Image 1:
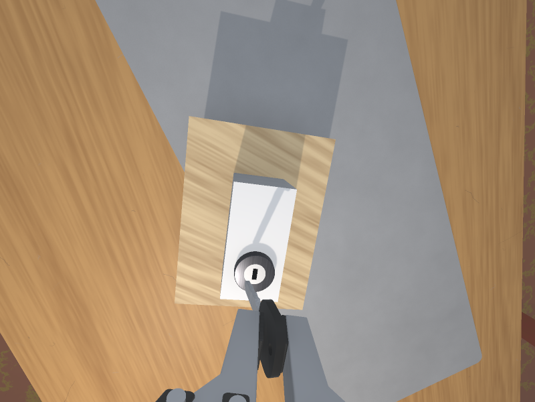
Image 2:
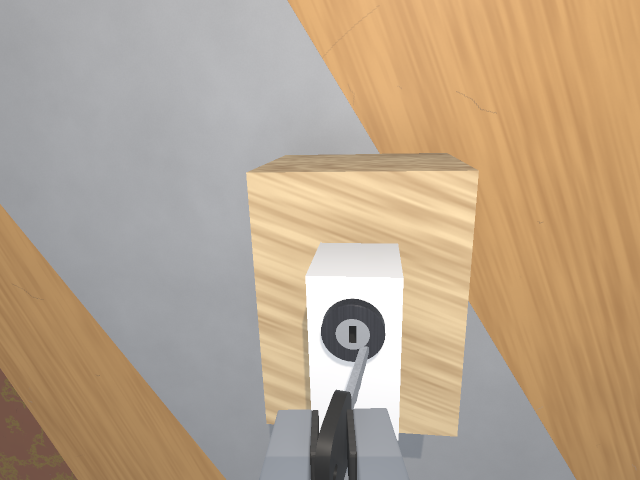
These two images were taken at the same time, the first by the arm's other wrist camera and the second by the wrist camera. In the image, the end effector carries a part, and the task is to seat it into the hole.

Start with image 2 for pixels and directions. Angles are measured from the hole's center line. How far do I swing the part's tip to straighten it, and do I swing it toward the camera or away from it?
3°, away from the camera

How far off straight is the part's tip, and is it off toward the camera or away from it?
3°, toward the camera

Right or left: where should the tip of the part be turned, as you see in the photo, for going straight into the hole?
left

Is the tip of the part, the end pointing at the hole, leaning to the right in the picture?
Yes

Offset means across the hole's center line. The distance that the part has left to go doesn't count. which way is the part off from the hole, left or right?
right
